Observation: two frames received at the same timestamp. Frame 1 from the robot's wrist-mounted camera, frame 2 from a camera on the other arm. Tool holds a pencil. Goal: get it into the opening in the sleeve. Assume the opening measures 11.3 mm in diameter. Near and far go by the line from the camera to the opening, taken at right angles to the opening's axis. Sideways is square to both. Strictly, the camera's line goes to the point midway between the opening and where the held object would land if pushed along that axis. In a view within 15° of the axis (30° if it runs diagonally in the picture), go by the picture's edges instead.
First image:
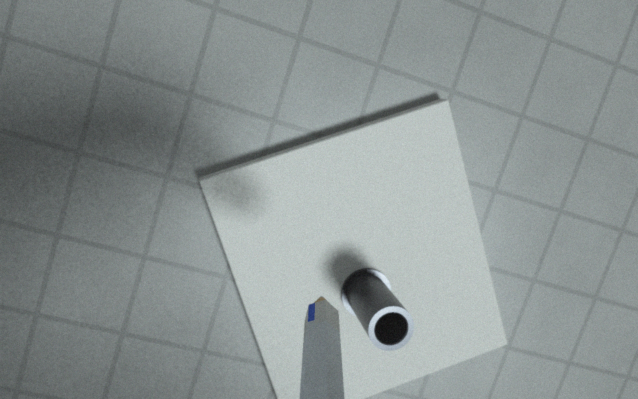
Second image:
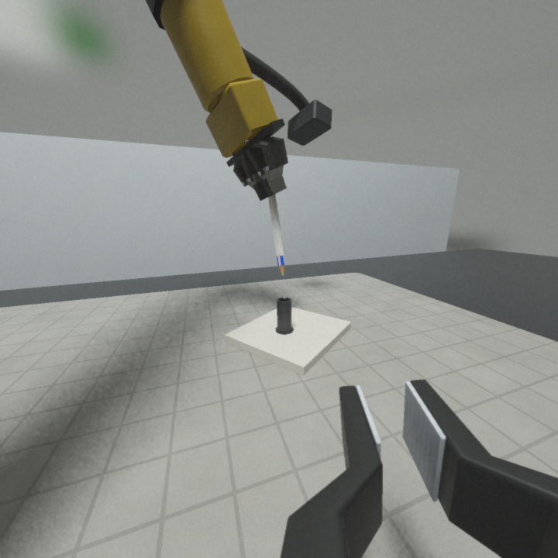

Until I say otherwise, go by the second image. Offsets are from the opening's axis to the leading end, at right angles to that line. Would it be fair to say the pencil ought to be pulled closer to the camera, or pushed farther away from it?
pulled

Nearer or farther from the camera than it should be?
farther

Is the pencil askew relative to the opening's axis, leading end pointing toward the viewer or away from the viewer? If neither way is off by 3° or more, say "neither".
toward

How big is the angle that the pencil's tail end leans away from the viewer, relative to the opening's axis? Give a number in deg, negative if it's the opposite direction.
7.0

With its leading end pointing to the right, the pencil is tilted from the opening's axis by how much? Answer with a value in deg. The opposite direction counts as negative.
7.2
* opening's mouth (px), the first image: (391, 328)
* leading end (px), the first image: (321, 297)
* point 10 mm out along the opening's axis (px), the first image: (400, 341)
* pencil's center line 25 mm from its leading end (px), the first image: (321, 335)
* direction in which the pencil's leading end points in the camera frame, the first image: [0.00, -0.22, 0.97]
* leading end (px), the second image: (283, 276)
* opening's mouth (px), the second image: (284, 299)
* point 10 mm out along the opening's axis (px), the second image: (284, 290)
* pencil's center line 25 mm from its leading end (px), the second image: (280, 255)
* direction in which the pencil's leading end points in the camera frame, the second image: [0.14, 0.98, 0.14]
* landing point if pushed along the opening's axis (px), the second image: (283, 290)
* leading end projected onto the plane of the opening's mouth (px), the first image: (312, 278)

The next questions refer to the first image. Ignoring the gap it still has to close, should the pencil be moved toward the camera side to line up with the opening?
No

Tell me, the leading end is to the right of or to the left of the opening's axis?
left

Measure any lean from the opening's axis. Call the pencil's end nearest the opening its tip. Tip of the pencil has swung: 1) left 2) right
2

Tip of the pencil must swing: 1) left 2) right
1
